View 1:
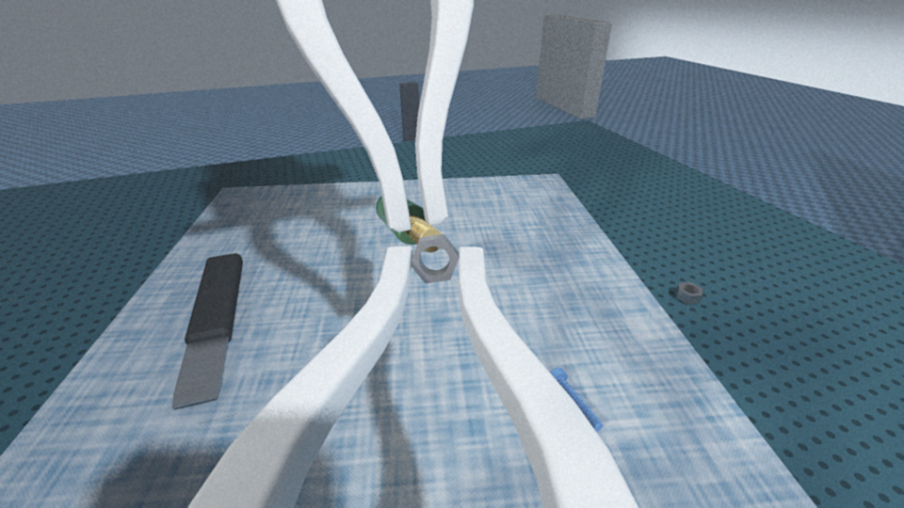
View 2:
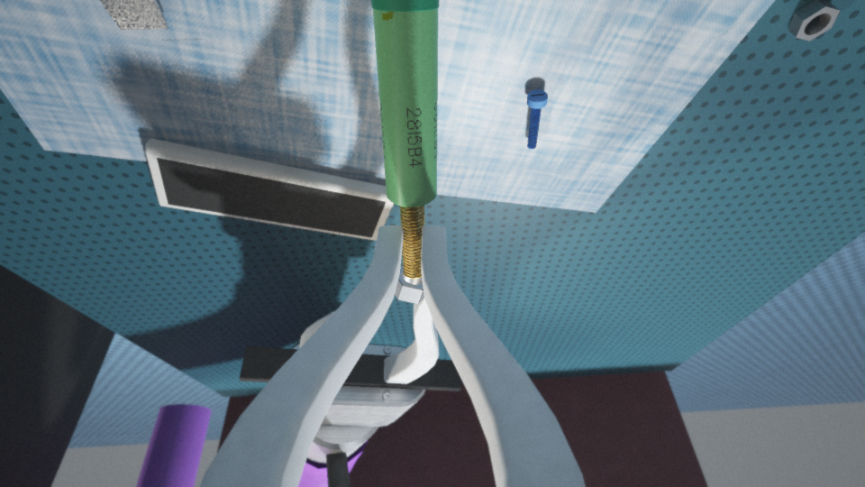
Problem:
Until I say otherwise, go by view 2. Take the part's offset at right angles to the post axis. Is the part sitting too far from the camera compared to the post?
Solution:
Yes
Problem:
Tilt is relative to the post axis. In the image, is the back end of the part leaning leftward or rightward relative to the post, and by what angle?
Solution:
Leftward, 16.6°
